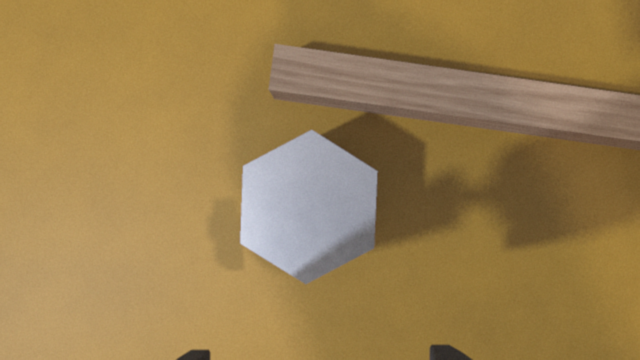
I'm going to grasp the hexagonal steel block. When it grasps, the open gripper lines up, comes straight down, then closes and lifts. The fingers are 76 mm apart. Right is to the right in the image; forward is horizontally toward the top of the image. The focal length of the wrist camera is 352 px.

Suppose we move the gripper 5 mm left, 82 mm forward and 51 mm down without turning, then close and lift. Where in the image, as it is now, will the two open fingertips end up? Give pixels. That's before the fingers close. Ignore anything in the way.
(230, 138) and (386, 136)

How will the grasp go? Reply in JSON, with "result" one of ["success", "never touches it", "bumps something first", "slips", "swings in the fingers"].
{"result": "slips"}

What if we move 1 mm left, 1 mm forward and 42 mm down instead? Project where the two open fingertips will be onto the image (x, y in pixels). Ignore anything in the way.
(235, 311) and (398, 308)
